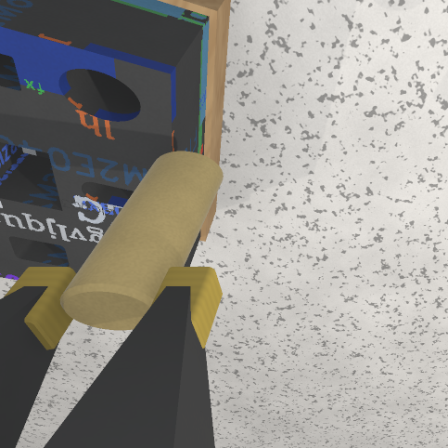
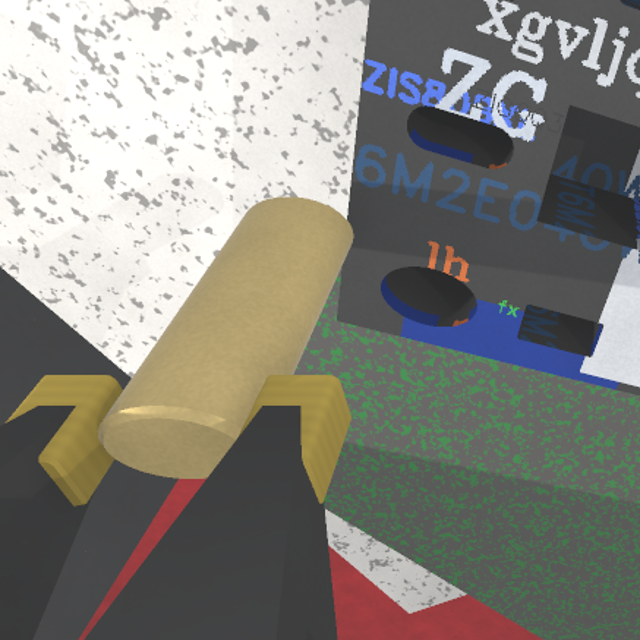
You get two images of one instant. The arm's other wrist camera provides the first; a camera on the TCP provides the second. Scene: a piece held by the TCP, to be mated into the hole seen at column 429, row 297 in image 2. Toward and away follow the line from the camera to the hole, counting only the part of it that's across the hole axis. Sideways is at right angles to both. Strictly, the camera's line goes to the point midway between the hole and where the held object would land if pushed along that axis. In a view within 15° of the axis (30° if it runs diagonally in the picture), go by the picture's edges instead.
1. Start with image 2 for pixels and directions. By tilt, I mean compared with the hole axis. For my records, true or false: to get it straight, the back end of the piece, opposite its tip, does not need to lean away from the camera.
True
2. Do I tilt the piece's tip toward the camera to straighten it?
No.
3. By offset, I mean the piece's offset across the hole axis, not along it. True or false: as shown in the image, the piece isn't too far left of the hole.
False
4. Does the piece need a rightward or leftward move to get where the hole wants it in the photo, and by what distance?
Rightward, 29.8 mm
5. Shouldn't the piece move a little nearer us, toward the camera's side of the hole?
No
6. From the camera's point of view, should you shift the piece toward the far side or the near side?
The far side
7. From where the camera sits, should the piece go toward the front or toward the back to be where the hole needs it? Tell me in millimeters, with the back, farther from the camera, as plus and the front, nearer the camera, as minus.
+5.9 mm
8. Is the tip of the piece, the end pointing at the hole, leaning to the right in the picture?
No
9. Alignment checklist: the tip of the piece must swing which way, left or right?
right
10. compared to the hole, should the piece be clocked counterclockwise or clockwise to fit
clockwise
